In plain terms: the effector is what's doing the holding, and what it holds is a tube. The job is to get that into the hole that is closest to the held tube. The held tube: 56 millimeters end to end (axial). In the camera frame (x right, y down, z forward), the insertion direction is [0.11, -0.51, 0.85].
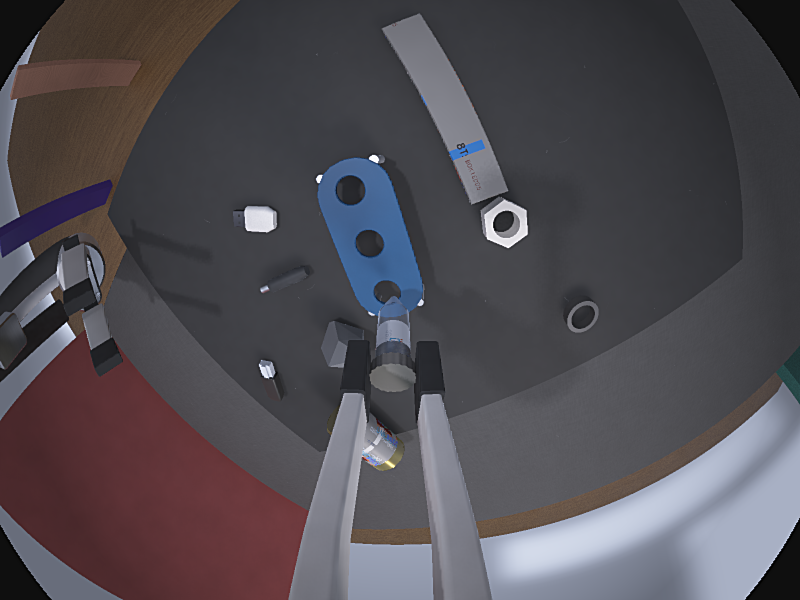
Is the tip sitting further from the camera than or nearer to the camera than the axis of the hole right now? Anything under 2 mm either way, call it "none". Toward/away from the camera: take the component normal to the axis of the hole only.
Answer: nearer
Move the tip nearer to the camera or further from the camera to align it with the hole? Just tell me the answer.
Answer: further
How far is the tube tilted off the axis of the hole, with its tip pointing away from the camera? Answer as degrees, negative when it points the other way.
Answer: -6
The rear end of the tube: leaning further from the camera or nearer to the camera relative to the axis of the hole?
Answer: further
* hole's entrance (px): (386, 292)
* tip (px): (393, 298)
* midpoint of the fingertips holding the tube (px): (393, 359)
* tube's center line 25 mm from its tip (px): (393, 328)
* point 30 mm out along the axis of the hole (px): (378, 320)
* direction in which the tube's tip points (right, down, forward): [0.00, -0.62, 0.78]
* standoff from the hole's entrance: 11.0 mm
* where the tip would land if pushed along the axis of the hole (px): (396, 290)
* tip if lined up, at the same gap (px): (384, 301)
